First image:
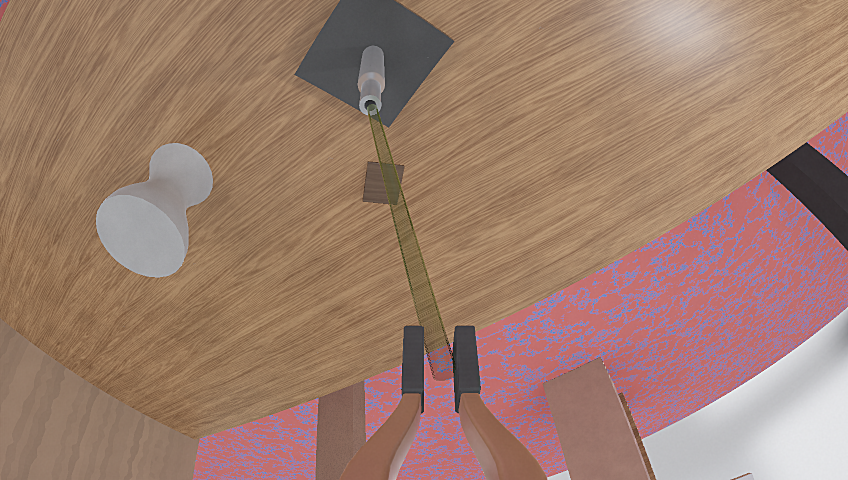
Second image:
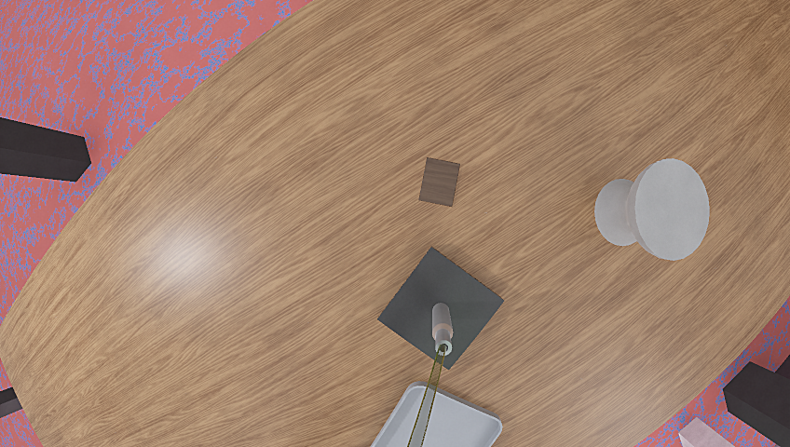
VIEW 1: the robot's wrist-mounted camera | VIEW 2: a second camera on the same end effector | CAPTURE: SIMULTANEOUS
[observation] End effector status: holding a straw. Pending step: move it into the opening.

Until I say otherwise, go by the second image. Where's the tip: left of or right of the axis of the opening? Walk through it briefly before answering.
Tip at [442, 347], opening at [443, 347]
Gap along the axis ≈ 2.7 mm
Pushed straight in, it lands at [442, 346]
Its miss has a component of 1.2 px left
Scale that way ≈ 1.34 px/mm
Offset = 1.2 / 1.34 = 0.9 mm
So: left
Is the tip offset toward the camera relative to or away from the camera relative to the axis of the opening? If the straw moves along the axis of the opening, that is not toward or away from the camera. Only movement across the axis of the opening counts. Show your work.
The second image: tip at [442, 347], opening at [443, 347]
The first image: tip at [372, 108], opening at [370, 105]
Let g be the gap along the axis, d the offset away from the second image's camera, and s the offset to the right in the second image
s ≈ -0.9 mm
In the second image it looks -0.3 mm out along the axis: 0.33 g + 0.94 d = -0.3
In the first image it looks 2.0 mm out along the axis: 0.35 g - 0.92 d + 0.19 s = 2.0
Solving: g = 2.8 mm, d = -1.3 mm
So: toward
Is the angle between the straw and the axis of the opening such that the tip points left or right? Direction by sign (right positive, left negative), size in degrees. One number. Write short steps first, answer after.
Tip at [442, 347]
50 mm back along its center line: [435, 373]
If it were straight, that would be at [444, 373]
The difference has a component of 8.5 px left
At about 1.63 px/mm, that's 8.5 / 1.63 = 5.2 mm
Its rear end leans asin(5.2 / 50) = 6° that way, so its tip points right
So: +6
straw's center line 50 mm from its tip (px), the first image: [382, 147]
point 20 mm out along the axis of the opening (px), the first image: [369, 118]
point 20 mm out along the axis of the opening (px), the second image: [444, 357]
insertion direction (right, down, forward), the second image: [0.10, 0.00, 0.99]
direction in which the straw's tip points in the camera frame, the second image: [0.20, 0.00, 0.98]
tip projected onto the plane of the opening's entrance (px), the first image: [372, 107]
